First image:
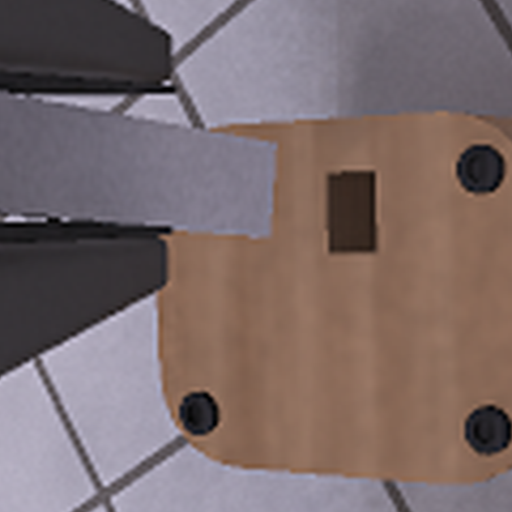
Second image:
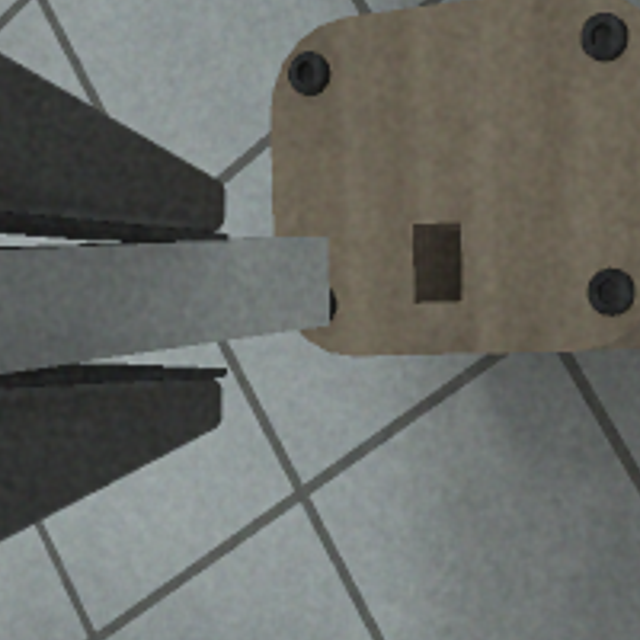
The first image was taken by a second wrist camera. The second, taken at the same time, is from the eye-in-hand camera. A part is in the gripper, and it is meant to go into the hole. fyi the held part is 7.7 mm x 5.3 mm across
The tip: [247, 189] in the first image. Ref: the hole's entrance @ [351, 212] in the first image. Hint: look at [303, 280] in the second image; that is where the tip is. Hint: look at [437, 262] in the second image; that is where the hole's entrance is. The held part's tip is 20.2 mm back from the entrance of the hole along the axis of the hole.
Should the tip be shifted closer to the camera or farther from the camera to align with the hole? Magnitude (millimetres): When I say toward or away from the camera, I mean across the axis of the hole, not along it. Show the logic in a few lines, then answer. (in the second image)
The second image: tip at [303, 280], hole at [437, 262]
The first image: tip at [247, 189], hole at [351, 212]
Let g be the gap along the axis, d the offset away from the second image's camera, and s the offset downward in the second image
s ≈ 2.5 mm
In the second image it looks 11.5 mm out along the axis: 0.49 g + 0.87 d - 0.02 s = 11.5
In the first image it looks 8.6 mm out along the axis: 0.52 g - 0.85 d - 0.1 s = 8.6
Solving: g = 20.2 mm, d = 1.9 mm
Final answer: 1.9 mm closer
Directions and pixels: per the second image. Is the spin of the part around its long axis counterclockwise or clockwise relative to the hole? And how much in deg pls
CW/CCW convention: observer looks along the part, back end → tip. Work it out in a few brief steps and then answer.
Across its tip, its midline runs from [301, 236] to [304, 324]
Matched to the hole, that would run from [299, 236] to [306, 324]
So it's rolled about 3° clockwise
Final answer: 3° clockwise
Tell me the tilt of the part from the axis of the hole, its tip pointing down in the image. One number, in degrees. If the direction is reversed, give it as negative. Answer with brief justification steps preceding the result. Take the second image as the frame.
Tip at [303, 280]
30 mm back along its center line: [42, 304]
If it were straight, that would be at [41, 266]
The difference has a component of 37.6 px down in the image
At about 14.95 px/mm, that's 37.6 / 14.95 = 2.5 mm
Its back end leans asin(2.5 / 30) = 5° that way, so its tip points up in the image
Final answer: -5
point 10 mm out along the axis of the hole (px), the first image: [294, 214]
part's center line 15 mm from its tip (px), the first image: [132, 173]
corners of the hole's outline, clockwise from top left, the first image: [325, 172], [375, 170], [377, 253], [328, 254]
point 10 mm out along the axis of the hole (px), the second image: [384, 258]
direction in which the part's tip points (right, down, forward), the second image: [0.40, -0.10, 0.91]
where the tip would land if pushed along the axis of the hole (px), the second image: [419, 286]
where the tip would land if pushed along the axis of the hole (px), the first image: [369, 188]
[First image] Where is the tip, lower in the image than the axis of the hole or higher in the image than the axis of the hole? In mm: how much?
2.3 mm higher
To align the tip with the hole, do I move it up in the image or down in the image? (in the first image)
down
